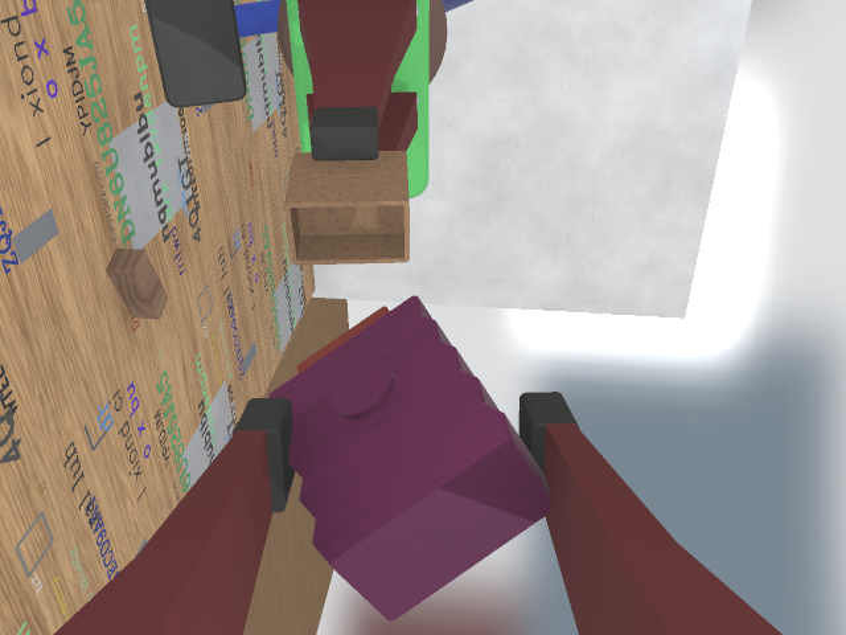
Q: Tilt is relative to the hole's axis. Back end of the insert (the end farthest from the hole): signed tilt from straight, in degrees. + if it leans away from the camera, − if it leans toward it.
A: -13°

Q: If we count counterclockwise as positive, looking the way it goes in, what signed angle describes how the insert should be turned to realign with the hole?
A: -27°

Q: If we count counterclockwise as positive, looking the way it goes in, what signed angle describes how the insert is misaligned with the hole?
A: 27°

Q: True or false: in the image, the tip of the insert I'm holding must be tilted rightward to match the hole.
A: True

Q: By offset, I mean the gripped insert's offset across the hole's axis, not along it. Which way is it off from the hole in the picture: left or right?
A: Right

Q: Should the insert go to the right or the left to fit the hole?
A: It should go to the left.

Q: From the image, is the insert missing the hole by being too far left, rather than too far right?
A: No

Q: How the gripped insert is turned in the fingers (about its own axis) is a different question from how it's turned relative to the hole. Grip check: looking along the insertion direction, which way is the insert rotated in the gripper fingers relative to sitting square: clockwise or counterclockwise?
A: Counterclockwise

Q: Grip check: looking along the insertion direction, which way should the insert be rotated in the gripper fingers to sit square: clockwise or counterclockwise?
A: Clockwise

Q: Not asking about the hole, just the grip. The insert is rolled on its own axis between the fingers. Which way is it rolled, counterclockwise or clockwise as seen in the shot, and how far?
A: Counterclockwise, 29°

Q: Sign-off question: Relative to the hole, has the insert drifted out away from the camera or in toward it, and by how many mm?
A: Out away from the camera, 16.6 mm
